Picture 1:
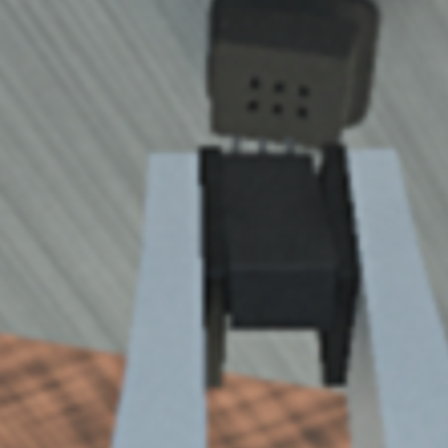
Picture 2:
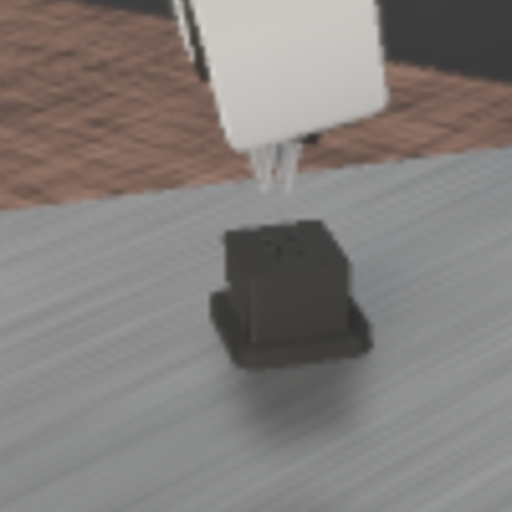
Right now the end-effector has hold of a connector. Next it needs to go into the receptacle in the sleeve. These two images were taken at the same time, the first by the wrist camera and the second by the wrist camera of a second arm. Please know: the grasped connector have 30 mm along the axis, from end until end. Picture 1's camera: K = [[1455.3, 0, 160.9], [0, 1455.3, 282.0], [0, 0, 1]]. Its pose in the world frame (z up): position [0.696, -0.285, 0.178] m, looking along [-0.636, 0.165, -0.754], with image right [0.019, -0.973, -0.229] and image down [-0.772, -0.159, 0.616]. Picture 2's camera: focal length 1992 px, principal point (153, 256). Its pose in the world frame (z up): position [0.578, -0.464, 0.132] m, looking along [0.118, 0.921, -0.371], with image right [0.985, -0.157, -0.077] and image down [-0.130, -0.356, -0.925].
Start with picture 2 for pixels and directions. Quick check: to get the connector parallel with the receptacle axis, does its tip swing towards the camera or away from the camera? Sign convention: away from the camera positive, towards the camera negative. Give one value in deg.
-10
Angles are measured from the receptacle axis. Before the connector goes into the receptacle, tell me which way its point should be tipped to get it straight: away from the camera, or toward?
Toward
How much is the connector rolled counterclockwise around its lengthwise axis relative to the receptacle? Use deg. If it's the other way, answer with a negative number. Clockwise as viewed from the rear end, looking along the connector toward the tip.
3
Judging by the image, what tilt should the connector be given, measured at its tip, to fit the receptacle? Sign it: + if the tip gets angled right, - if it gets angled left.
13°
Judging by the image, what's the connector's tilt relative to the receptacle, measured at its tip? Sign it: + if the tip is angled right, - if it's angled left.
-13°
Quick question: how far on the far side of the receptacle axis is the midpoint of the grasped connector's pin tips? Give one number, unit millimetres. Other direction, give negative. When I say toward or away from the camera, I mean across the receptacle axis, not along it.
-0.1
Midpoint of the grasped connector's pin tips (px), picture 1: (261, 152)
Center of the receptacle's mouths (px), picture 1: (277, 98)
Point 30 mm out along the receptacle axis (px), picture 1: (218, 280)
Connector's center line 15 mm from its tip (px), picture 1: (270, 219)
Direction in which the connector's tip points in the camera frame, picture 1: [0.00, -0.47, 0.88]
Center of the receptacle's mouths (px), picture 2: (284, 246)
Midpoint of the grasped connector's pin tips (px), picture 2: (268, 177)
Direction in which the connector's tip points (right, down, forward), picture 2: [-0.15, 0.83, 0.53]
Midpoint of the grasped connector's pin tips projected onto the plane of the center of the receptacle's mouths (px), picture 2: (273, 247)
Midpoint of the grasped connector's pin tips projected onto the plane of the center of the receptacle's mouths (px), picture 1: (275, 108)
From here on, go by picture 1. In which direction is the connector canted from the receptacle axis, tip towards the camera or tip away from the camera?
Away
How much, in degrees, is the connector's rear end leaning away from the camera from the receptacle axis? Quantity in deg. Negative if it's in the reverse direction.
-14
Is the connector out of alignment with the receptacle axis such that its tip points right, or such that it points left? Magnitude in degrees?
10 deg left
